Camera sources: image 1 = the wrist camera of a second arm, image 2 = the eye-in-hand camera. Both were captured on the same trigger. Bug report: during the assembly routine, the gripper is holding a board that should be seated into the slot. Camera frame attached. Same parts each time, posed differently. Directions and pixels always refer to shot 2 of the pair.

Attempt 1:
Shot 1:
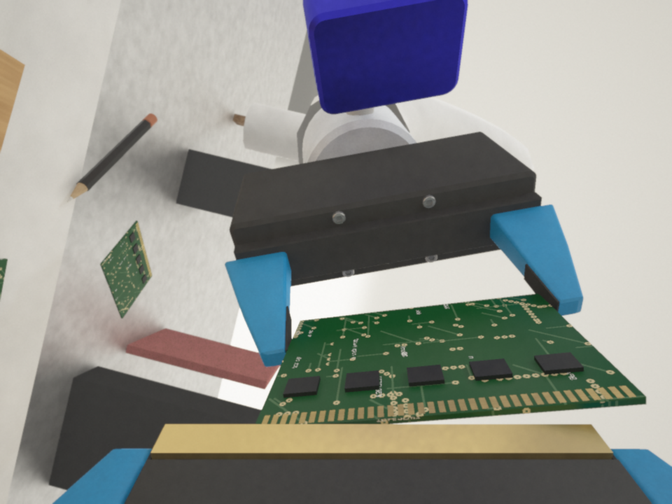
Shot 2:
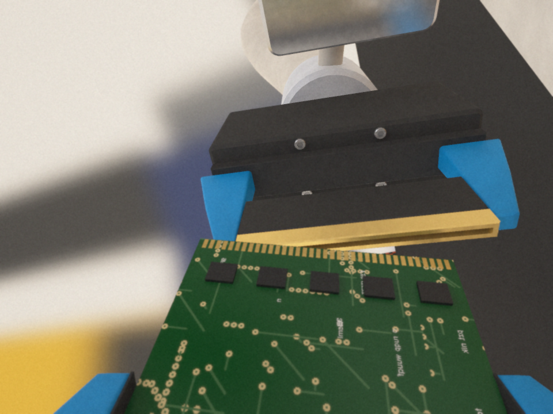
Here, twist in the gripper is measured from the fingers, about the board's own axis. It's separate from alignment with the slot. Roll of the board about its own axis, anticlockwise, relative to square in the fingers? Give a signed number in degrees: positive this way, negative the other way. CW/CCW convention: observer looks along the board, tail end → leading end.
1

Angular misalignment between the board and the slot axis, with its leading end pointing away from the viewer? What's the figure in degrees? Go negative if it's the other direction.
-6

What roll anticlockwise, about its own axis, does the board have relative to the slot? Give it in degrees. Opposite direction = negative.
-10
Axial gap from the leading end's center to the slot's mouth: 3 mm

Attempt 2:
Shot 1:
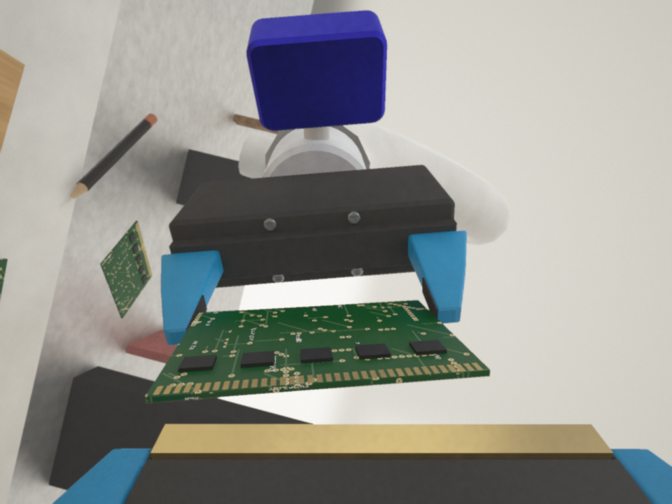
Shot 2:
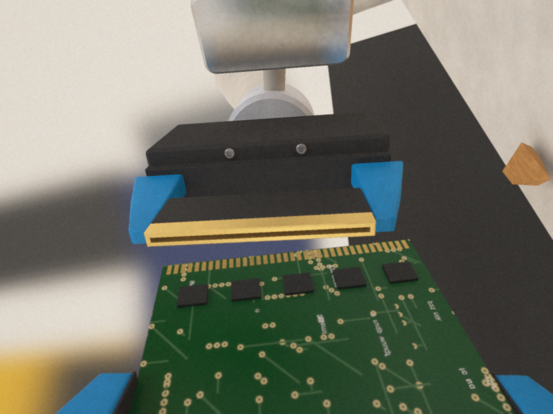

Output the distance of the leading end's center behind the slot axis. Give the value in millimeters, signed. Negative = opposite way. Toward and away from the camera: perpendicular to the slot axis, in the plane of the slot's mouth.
-2

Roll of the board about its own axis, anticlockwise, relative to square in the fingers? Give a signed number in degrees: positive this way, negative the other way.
3

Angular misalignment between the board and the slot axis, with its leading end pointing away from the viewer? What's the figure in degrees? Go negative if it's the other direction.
-9

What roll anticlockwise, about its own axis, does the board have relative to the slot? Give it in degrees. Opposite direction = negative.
-1
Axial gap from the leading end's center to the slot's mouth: 13 mm

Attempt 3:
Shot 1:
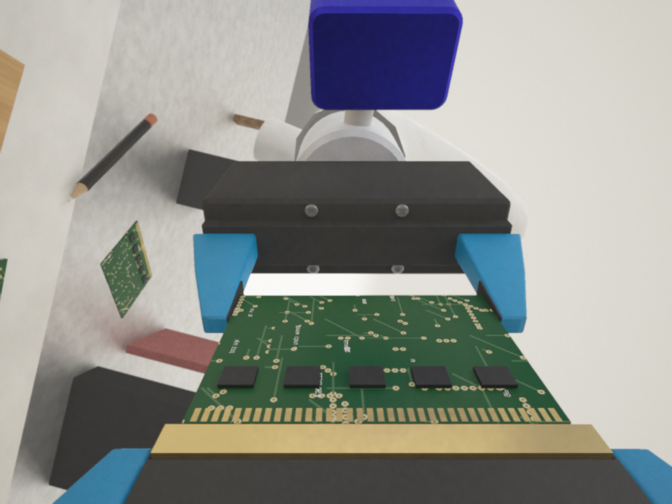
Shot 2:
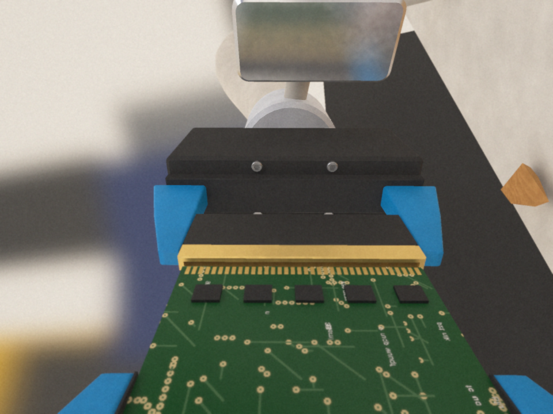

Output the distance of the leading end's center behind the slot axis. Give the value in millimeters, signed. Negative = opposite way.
0

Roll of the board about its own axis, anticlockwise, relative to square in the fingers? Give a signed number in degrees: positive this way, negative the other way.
0

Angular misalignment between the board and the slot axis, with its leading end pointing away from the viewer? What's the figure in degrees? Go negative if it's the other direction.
0

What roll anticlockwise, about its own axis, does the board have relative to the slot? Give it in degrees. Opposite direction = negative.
0
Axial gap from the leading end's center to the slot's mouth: 2 mm

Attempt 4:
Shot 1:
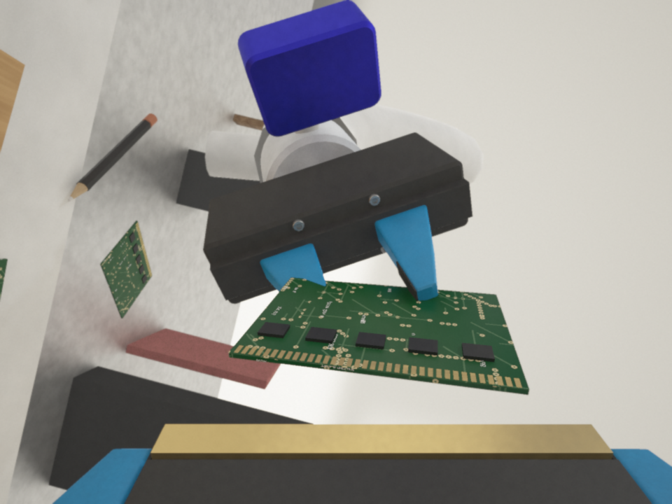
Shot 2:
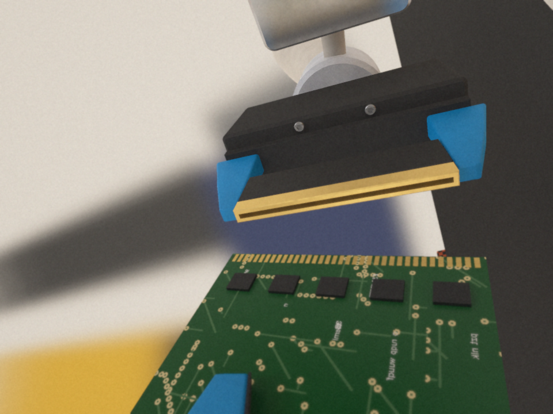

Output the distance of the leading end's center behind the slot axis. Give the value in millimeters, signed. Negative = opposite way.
5

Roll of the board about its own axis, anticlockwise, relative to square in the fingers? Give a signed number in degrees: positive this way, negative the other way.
18

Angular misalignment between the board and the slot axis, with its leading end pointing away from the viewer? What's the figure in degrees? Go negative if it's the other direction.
-5

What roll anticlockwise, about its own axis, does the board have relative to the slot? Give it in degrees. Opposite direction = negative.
0
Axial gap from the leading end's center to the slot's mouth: 25 mm
